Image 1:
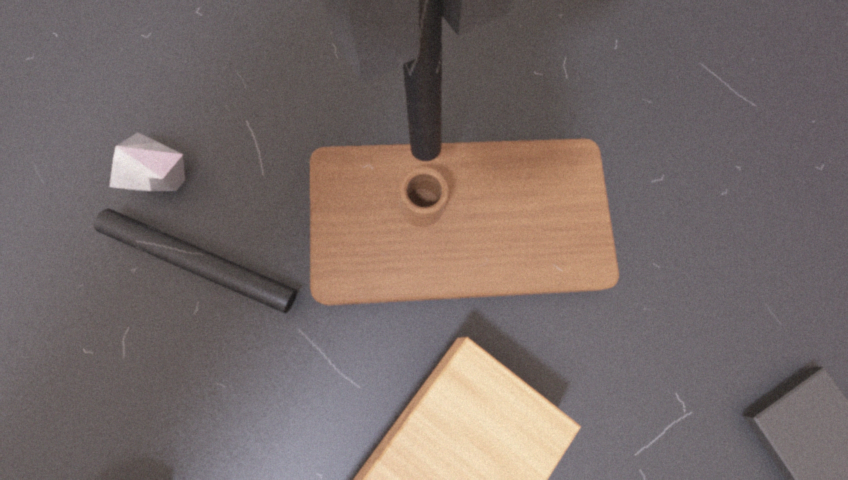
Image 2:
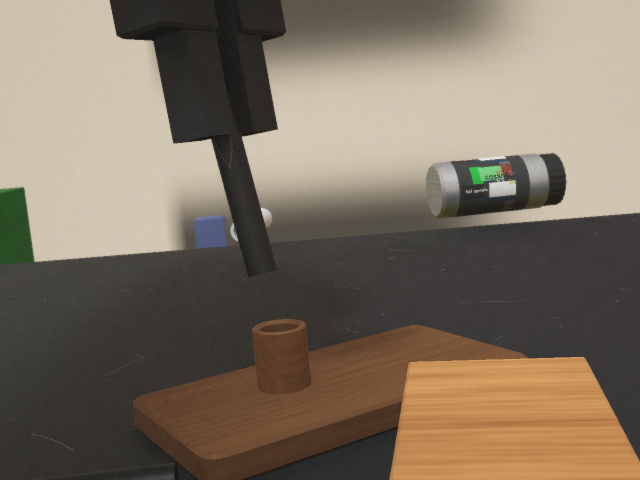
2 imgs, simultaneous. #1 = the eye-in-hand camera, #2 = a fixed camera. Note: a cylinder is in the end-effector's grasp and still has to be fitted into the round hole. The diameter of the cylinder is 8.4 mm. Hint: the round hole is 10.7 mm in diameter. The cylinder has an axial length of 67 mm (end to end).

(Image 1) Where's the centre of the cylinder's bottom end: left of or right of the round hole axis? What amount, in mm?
left, 1.4 mm

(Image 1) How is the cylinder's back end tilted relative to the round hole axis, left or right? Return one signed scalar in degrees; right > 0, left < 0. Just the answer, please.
-7

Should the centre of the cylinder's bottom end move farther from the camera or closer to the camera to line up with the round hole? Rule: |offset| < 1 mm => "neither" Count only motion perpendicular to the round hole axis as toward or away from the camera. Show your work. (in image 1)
Image 1: lower end at [425, 148], round hole at [424, 189]
Image 2: lower end at [262, 273], round hole at [279, 325]
Let g be the gap along the axis, d the offset away from image 1's camera, and s the offset to the right in image 1
s ≈ -1.4 mm
In image 1 it looks 11.0 mm out along the axis: 0.33 g + 0.94 d + 0.01 s = 11.0
In image 2 it looks 14.7 mm out along the axis: 0.97 g + 0.24 d + 0.07 s = 14.7
Solving: g = 13.5 mm, d = 7.0 mm
So: closer

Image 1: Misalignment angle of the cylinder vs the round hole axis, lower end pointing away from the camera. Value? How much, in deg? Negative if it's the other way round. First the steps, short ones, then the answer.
Lower end at [425, 148]
30 mm back along its center line: [422, 63]
If it were straight, that would be at [434, 89]
The difference has a component of 26.0 px farther from the camera
At about 4.22 px/mm, that's 26.0 / 4.22 = 6.2 mm
Its back end leans asin(6.2 / 30) = 12° that way, so its lower end points closer to the camera
So: -12
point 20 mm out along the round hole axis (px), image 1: [428, 163]
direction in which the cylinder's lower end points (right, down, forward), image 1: [0.03, 0.43, 0.90]
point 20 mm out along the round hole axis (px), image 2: [272, 253]
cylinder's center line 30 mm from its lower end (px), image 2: [234, 168]
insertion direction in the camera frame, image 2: [0.08, 0.98, 0.15]
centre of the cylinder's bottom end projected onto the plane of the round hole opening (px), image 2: [267, 321]
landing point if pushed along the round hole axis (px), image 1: [423, 167]
